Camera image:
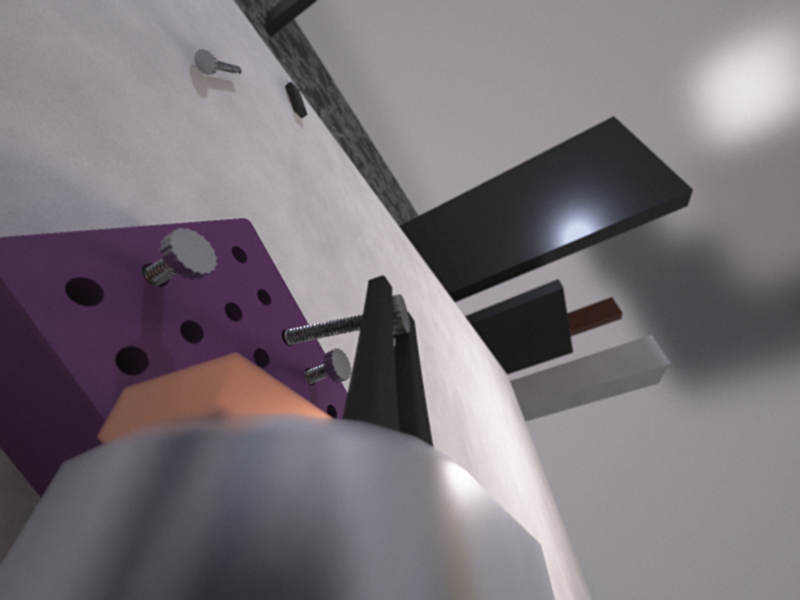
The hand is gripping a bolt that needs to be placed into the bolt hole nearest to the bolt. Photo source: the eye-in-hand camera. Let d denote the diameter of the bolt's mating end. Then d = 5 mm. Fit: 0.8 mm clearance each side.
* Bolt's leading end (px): (288, 337)
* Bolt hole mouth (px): (261, 358)
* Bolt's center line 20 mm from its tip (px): (346, 325)
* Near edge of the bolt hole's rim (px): (254, 361)
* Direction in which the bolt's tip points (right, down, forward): [-0.96, 0.20, 0.19]
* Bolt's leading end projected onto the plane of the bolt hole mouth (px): (266, 347)
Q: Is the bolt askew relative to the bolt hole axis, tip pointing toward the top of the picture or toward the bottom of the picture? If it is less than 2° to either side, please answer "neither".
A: Up
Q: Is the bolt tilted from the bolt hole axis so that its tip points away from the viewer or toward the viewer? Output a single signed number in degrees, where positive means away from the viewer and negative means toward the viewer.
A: -5
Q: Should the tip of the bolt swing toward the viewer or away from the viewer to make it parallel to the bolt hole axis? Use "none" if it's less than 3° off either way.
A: Away
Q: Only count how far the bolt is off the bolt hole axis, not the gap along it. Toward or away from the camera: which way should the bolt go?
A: Toward the camera
